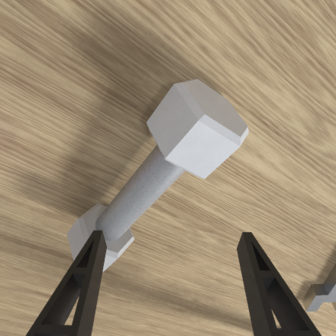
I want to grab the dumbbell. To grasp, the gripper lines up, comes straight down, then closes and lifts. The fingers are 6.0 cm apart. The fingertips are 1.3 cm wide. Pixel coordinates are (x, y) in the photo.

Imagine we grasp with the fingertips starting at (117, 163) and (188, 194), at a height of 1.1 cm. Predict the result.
It's held firmly, and lifts cleanly.
